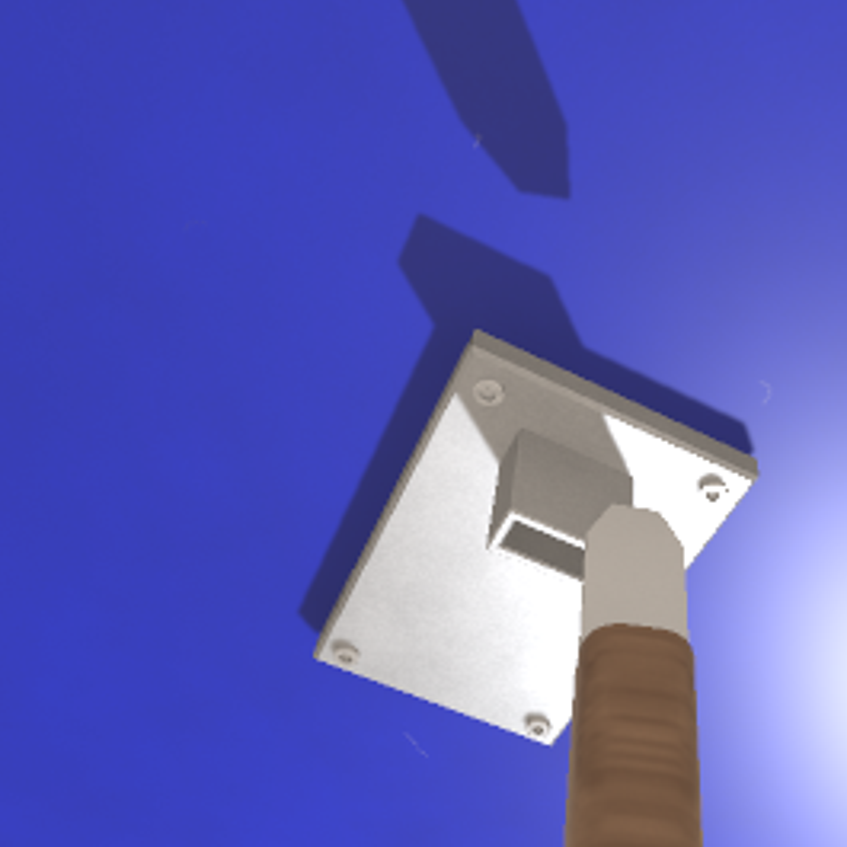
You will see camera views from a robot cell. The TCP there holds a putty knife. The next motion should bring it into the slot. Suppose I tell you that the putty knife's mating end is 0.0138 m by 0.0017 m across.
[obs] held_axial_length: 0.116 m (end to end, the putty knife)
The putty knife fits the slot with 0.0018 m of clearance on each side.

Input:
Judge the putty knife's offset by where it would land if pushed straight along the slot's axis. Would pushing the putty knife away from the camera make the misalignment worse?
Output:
No
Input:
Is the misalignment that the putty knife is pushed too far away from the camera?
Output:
No
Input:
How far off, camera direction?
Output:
10 mm too close to the camera.
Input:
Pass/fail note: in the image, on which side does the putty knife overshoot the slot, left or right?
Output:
Right
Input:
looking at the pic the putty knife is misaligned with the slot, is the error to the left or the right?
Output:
to the right
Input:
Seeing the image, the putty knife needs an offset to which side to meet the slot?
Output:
The left
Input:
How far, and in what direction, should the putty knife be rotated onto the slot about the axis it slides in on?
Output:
19 degrees clockwise
